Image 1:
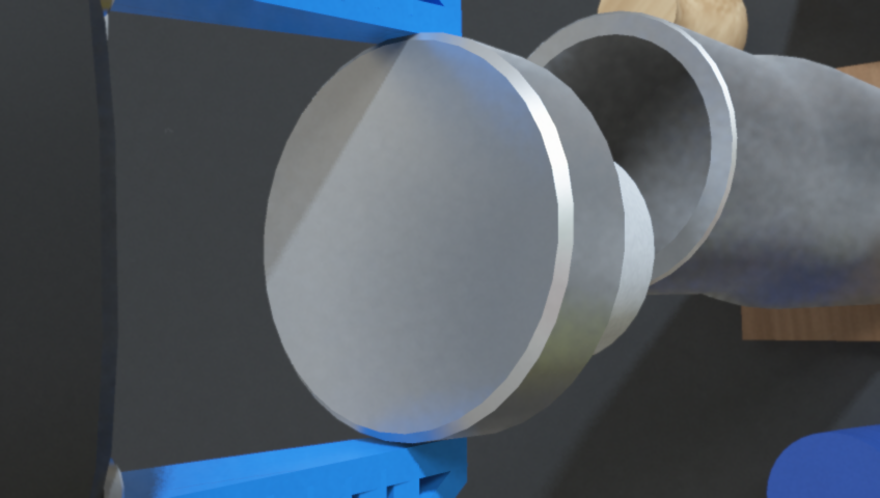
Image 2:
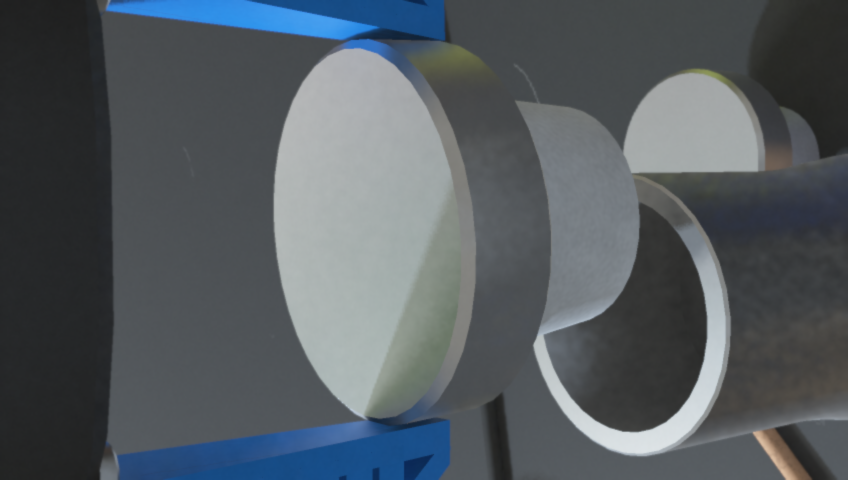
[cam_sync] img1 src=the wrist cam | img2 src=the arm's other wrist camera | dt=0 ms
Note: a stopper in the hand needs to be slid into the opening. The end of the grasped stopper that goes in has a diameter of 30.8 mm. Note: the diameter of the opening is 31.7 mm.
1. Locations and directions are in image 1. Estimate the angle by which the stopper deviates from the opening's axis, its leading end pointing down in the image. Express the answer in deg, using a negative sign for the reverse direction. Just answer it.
2

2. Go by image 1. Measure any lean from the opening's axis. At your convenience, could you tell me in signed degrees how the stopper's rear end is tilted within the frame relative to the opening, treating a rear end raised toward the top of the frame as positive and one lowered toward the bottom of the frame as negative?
+2°

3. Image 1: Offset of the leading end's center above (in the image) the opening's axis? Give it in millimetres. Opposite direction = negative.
-13.6

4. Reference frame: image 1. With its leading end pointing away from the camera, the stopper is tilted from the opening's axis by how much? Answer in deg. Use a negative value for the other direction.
0

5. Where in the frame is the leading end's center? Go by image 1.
[556, 253]

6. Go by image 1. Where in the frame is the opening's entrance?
[601, 153]

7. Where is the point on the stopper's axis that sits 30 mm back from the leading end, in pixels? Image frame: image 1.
[398, 235]

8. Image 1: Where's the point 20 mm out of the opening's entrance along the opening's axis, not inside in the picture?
[513, 137]

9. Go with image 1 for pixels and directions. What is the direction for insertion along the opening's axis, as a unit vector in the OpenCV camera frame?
[0.64, 0.02, 0.77]

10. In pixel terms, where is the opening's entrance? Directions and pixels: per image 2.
[615, 314]

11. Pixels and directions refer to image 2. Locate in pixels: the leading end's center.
[561, 215]

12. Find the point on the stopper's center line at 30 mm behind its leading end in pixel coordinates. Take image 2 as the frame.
[358, 234]

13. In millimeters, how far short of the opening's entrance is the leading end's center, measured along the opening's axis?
9.5 mm

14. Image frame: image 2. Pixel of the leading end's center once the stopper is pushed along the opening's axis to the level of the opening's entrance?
[615, 213]

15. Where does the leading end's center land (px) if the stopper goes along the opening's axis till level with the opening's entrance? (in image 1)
[596, 254]
